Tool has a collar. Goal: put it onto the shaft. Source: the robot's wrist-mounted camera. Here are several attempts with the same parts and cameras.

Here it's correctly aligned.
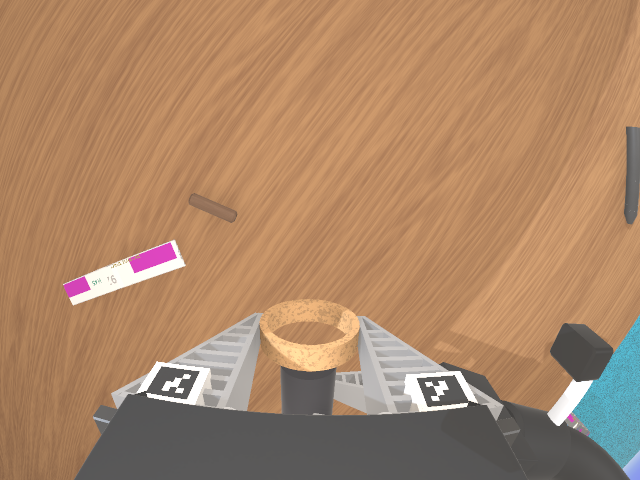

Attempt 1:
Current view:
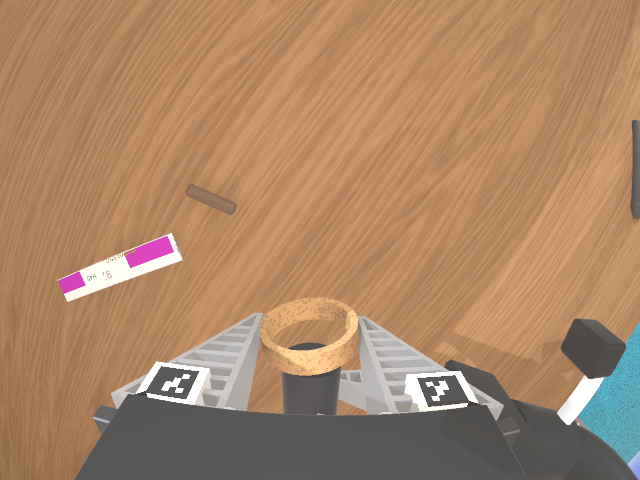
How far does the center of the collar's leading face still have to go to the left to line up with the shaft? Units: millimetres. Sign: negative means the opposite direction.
-1
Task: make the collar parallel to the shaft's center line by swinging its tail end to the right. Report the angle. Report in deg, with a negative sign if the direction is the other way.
7.9
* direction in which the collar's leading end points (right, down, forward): [0.11, 0.92, 0.37]
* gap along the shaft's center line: 4 mm

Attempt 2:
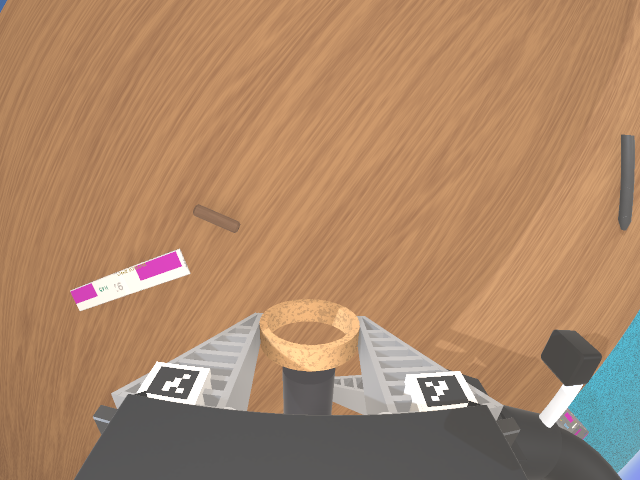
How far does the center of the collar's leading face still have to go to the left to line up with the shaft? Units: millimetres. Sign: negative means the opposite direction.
0
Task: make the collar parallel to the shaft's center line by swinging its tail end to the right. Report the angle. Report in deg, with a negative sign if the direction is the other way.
-0.1
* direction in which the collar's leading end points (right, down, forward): [-0.03, 0.96, 0.29]
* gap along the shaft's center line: 19 mm

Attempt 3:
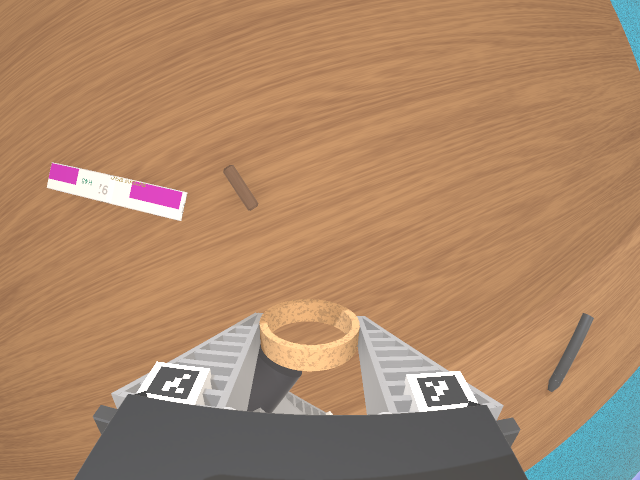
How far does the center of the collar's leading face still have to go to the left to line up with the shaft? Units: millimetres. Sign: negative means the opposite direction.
6
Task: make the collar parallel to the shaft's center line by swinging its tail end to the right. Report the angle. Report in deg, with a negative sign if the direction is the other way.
28.1
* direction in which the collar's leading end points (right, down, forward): [-0.03, 0.96, 0.29]
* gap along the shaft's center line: 15 mm

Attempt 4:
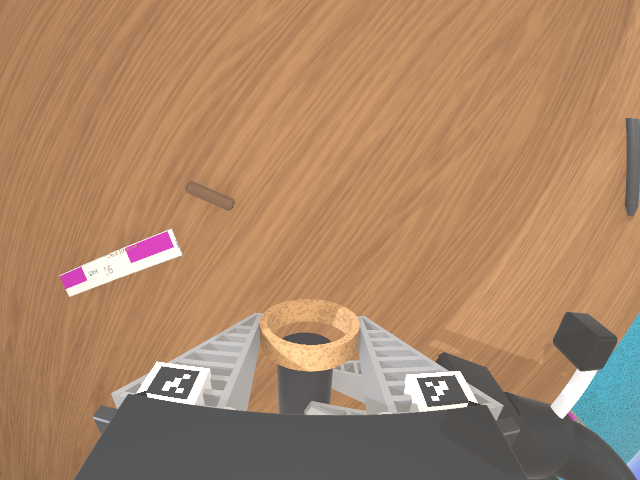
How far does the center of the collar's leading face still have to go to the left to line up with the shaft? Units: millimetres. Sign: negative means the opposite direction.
1
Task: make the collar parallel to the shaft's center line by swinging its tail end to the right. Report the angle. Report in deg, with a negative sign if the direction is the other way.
0.1
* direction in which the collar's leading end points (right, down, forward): [-0.03, 0.96, 0.29]
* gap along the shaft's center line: 3 mm

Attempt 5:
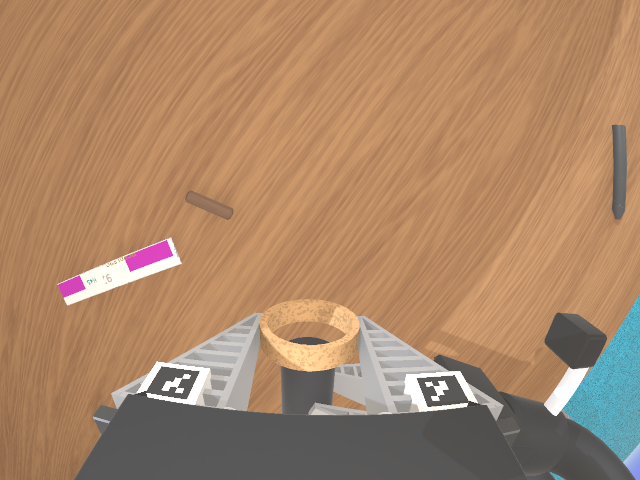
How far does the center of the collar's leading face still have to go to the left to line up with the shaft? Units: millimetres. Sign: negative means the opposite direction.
0
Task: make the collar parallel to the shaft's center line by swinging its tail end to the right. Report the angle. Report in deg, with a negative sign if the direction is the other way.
0.0
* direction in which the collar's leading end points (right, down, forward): [-0.03, 0.96, 0.29]
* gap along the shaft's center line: 7 mm

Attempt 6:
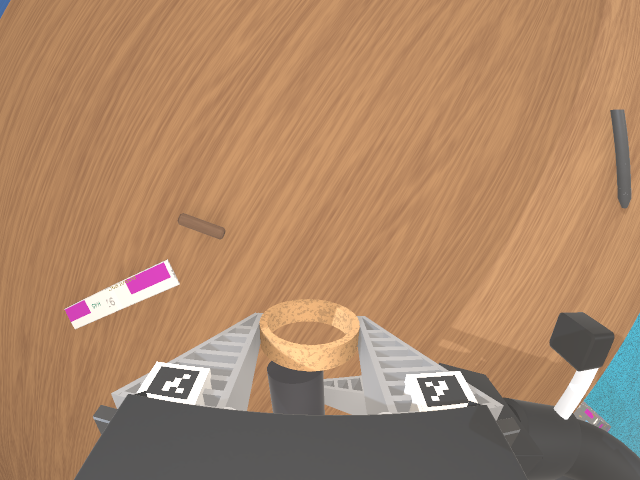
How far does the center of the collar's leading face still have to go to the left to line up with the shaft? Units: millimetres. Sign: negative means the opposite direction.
7
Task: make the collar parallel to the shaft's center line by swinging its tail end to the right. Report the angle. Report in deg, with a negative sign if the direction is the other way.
-4.0
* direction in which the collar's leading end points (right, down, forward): [-0.03, 0.96, 0.29]
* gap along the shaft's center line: 13 mm

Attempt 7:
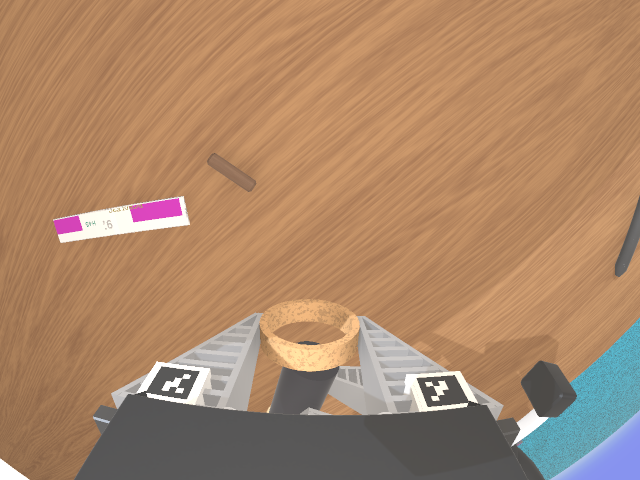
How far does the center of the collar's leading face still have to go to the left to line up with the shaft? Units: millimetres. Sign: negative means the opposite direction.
-4
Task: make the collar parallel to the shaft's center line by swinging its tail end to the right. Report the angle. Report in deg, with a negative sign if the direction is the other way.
14.2
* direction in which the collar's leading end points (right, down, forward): [-0.03, 0.96, 0.29]
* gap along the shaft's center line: 12 mm
